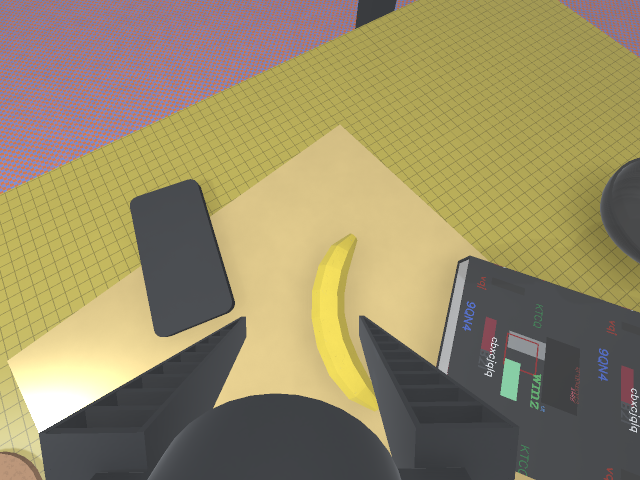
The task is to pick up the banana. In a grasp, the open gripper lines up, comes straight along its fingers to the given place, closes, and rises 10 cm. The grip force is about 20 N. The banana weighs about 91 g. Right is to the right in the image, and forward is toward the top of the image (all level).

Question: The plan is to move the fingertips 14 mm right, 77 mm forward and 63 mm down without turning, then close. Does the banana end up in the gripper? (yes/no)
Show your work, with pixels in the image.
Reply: Open fingertips: (287, 239) and (360, 238)
Their height above the table: 53 mm
Way in: clear.
Between the pads: nothing. They close 38 mm short of it.
Answer: no
